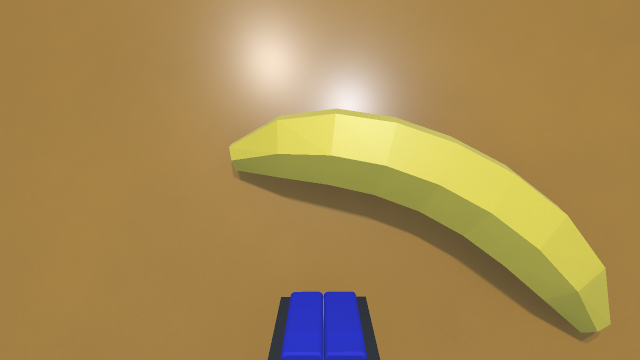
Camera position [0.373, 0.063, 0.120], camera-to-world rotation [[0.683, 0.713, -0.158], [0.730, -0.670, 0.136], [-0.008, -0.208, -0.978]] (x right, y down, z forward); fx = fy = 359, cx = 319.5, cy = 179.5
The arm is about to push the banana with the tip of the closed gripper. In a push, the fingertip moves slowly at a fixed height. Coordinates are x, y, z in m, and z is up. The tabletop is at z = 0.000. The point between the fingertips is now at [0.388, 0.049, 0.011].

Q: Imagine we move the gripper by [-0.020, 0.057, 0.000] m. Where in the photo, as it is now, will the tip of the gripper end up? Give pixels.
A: [411, 151]

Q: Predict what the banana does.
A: It slides, and turns clockwise by about 25° (seen from above).
